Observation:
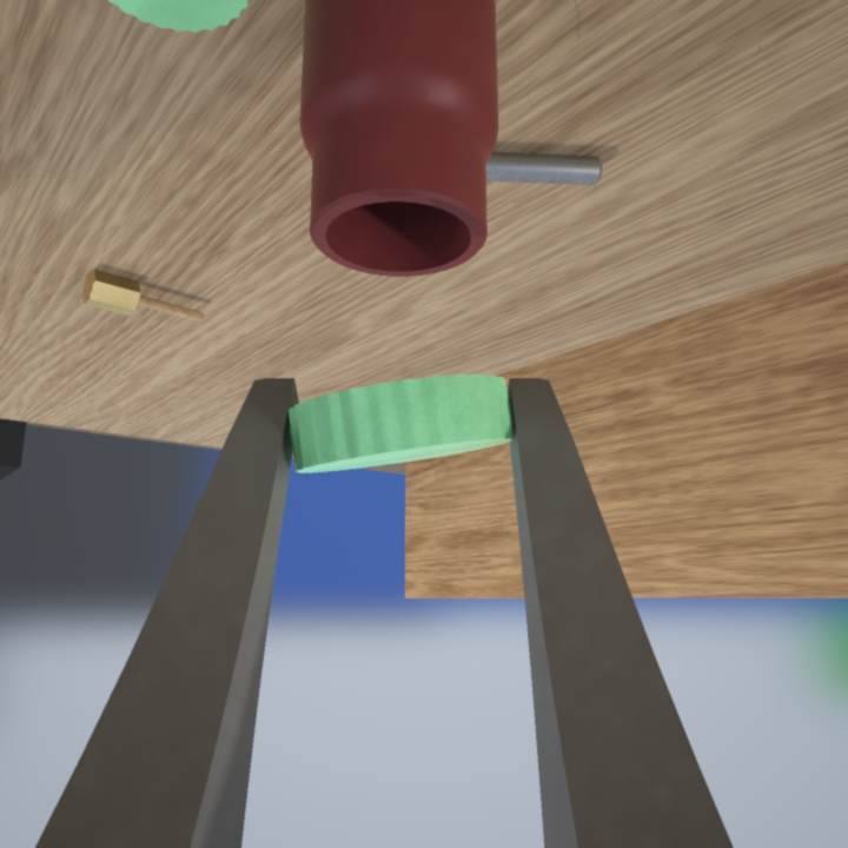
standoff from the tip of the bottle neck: 34.1 mm
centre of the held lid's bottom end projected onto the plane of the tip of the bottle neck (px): (398, 240)
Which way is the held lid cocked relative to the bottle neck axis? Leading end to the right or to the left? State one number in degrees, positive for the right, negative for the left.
-9
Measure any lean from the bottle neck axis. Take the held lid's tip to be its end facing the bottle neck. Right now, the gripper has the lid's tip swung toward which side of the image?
Left
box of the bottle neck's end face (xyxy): [313, 194, 483, 276]
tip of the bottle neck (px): (398, 240)
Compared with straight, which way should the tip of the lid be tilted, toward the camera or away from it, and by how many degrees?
Away from the camera, 8°
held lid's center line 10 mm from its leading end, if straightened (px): (396, 447)
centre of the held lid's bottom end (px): (397, 398)
